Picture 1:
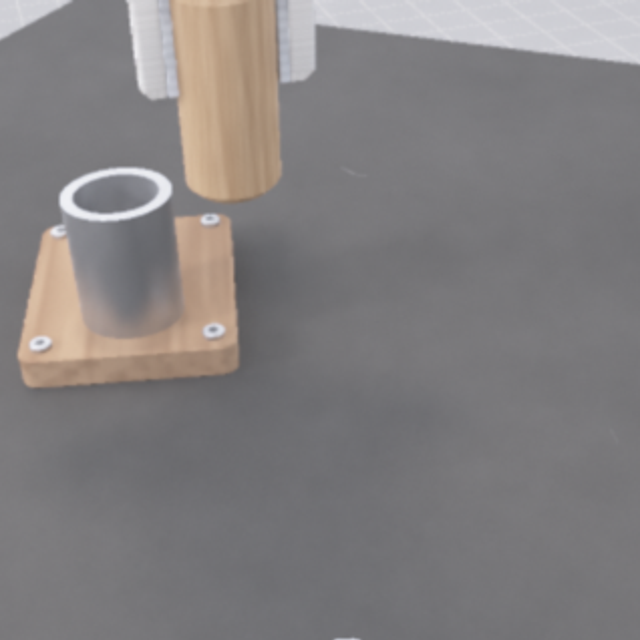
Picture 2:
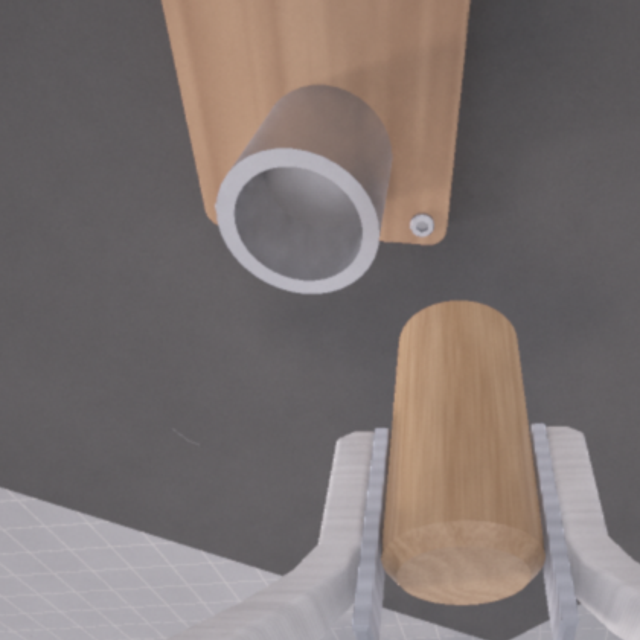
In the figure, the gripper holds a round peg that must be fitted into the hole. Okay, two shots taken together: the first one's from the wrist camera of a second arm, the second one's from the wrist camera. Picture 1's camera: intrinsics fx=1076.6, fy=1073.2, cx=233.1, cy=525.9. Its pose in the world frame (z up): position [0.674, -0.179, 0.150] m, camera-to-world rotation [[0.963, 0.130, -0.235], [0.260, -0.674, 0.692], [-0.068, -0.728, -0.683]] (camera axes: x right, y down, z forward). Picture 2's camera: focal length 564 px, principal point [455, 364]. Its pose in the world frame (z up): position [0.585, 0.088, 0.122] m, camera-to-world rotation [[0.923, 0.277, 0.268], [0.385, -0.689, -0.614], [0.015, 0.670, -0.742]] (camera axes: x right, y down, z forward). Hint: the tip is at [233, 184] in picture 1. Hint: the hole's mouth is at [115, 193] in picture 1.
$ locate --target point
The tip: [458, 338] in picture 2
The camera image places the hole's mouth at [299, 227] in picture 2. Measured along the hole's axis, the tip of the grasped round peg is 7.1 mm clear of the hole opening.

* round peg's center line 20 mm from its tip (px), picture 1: [227, 92]
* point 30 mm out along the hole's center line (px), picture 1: [95, 60]
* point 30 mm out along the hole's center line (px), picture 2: [252, 348]
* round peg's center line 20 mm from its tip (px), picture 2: [460, 430]
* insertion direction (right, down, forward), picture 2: [-0.01, -0.67, 0.74]
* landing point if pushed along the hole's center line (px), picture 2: [457, 314]
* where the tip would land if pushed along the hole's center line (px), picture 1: [236, 214]
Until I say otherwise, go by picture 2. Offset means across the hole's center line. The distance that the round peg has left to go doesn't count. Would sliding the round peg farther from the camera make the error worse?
Yes
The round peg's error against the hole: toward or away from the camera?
Away
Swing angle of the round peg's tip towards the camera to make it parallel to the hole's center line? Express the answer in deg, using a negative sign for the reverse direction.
-3
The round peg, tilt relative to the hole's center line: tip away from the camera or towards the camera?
towards
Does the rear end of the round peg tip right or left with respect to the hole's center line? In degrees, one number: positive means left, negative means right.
-1
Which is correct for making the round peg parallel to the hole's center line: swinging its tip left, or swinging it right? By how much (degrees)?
right, 1°
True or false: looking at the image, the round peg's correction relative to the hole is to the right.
False
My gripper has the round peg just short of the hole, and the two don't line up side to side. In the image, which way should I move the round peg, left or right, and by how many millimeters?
Left, 28.7 mm
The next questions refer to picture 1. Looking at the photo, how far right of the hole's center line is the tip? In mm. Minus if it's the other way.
26.3
